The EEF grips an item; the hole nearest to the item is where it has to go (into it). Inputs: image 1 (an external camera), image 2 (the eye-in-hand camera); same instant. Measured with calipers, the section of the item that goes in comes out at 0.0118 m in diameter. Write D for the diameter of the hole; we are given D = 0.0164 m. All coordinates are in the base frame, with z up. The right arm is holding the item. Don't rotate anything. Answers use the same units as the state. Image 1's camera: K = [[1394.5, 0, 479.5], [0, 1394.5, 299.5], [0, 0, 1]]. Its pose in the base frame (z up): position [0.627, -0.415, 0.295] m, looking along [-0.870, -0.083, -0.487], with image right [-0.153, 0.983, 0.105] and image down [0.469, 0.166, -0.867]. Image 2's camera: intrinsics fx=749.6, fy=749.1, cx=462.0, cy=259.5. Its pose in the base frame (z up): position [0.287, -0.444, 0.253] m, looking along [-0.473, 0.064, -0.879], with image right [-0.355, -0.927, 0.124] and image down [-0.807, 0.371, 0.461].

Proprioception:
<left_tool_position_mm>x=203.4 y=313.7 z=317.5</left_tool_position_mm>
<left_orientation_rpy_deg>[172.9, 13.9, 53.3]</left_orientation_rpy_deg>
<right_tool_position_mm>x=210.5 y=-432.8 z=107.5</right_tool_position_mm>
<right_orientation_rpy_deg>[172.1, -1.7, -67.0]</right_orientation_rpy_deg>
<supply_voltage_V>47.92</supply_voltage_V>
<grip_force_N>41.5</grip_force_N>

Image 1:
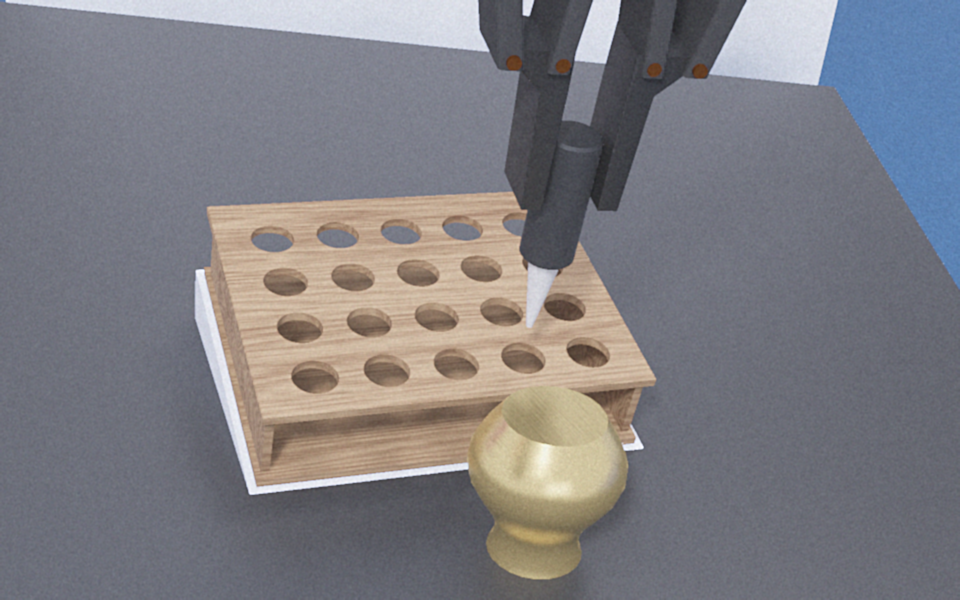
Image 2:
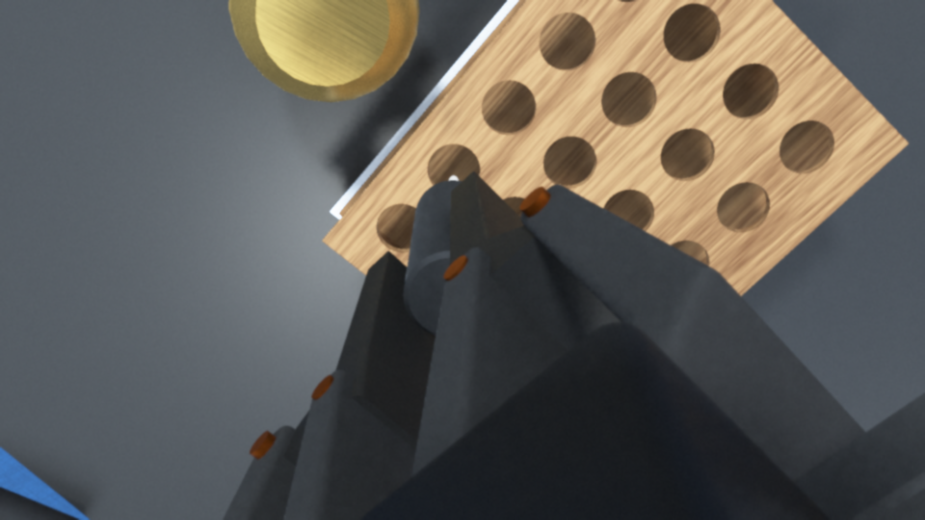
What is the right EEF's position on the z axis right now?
107.5

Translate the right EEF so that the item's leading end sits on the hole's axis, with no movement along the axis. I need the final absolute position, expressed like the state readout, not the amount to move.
x=209.7 y=-432.0 z=107.6

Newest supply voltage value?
47.92 V

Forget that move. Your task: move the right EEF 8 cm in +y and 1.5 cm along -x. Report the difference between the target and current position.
x=-15.0 y=80.0 z=0.0
